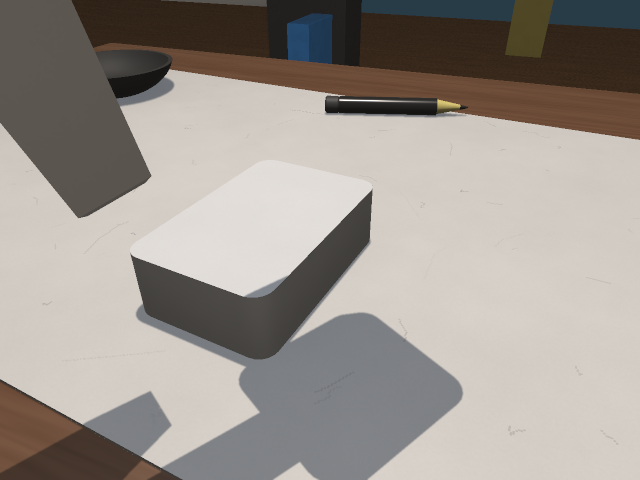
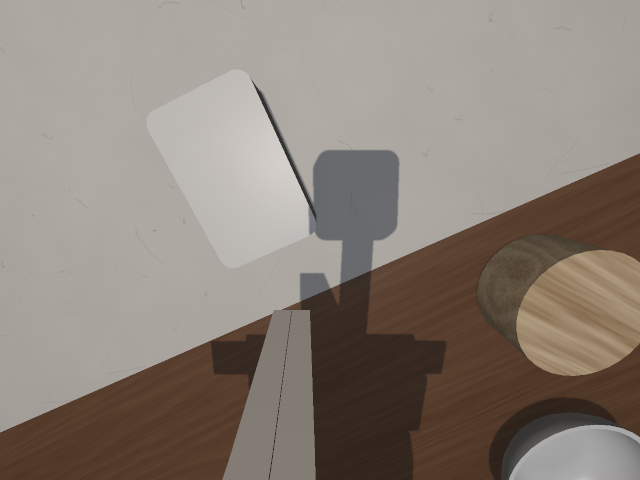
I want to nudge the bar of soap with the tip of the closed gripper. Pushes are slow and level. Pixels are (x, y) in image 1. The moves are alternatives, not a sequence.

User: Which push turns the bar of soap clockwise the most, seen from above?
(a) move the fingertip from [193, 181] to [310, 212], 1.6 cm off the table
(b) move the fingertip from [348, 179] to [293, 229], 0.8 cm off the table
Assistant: (a)

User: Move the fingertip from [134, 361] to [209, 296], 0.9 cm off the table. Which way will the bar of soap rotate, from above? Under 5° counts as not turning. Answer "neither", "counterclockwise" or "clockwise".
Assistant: neither

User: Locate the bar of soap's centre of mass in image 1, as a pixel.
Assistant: [265, 242]

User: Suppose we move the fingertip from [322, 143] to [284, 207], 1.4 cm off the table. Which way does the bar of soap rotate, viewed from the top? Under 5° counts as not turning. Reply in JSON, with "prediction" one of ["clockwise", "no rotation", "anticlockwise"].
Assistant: {"prediction": "no rotation"}

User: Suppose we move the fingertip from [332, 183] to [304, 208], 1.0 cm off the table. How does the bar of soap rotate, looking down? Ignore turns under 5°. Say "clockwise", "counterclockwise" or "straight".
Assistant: straight

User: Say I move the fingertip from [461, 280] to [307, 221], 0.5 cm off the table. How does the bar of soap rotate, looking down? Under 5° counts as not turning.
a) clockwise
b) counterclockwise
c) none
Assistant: b

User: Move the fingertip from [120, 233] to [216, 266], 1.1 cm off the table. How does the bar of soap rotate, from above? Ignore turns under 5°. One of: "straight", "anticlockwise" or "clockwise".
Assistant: anticlockwise

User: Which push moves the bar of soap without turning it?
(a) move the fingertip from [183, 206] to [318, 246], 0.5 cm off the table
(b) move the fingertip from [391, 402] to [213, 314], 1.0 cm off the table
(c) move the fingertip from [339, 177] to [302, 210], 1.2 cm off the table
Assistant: (c)

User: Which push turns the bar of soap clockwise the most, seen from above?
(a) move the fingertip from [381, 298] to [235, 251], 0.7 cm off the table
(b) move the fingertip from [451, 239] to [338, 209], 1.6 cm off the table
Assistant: (a)

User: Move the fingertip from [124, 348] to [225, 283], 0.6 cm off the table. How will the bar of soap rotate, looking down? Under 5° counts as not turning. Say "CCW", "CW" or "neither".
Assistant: neither
